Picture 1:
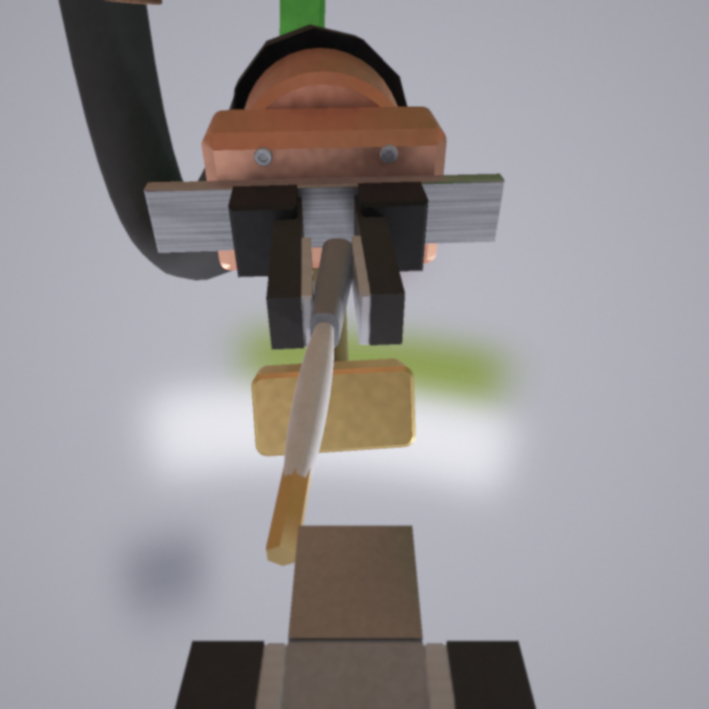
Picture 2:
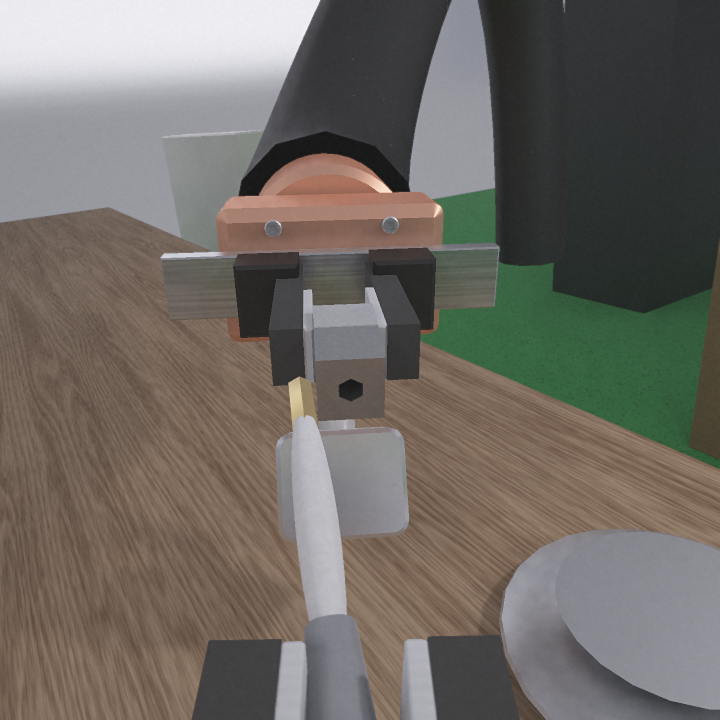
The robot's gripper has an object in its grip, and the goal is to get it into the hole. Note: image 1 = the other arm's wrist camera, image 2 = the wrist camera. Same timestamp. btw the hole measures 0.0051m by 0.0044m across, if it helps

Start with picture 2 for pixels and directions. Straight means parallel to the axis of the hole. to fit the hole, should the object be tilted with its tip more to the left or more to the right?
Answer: right

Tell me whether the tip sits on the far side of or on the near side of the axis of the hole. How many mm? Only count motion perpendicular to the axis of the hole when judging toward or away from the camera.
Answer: Near side, 3 mm

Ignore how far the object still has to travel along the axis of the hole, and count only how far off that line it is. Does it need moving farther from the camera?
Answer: Yes.

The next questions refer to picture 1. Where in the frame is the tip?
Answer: [281, 556]

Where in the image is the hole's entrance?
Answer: [355, 560]

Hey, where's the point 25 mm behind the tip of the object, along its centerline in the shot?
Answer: [307, 422]

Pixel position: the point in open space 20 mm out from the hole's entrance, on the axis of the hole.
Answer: [355, 442]

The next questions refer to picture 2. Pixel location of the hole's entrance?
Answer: [350, 390]

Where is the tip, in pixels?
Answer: [299, 386]

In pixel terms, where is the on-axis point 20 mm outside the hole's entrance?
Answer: [359, 458]

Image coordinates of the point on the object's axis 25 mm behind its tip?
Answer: [311, 478]

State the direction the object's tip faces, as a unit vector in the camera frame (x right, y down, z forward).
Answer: [-0.16, -0.50, 0.85]

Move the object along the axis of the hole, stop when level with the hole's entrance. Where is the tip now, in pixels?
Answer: [299, 378]

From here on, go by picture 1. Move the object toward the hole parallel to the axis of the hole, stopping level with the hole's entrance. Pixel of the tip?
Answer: [279, 575]

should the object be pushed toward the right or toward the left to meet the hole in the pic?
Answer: toward the right
